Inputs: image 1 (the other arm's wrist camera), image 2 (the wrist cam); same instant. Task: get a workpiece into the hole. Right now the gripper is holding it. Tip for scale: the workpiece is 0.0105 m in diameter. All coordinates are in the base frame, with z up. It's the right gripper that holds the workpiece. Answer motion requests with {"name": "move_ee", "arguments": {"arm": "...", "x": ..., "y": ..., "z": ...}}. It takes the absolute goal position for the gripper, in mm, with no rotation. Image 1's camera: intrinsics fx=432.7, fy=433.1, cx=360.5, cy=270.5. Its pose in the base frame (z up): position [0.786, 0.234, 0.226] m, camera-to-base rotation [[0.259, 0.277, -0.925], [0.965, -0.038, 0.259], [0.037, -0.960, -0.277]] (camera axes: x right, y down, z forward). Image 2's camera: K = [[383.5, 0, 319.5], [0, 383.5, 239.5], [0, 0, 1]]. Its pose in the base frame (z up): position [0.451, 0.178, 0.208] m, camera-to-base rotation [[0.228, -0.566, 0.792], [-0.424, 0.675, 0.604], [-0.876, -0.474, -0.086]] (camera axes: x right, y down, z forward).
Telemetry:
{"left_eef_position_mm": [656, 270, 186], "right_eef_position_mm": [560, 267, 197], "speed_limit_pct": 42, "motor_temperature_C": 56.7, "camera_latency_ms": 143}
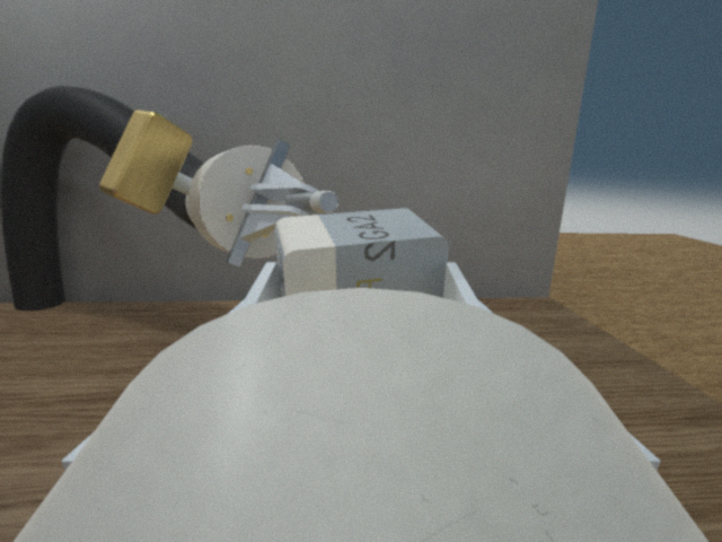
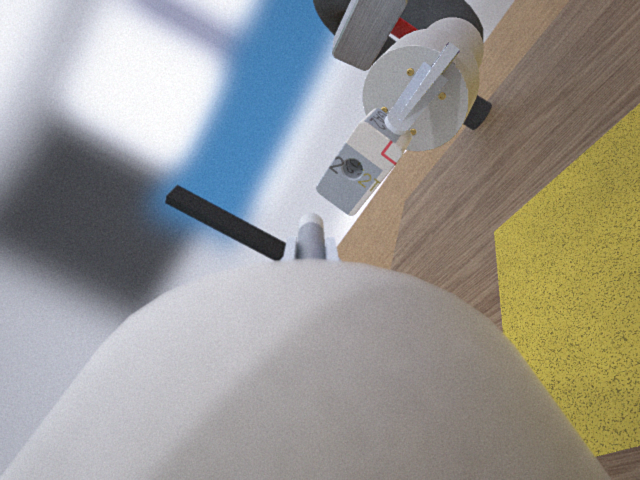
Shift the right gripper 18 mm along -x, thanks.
{"name": "move_ee", "arguments": {"arm": "right", "x": 542, "y": 267, "z": 197}}
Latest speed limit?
42%
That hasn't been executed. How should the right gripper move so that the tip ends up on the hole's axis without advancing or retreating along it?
{"name": "move_ee", "arguments": {"arm": "right", "x": 560, "y": 263, "z": 198}}
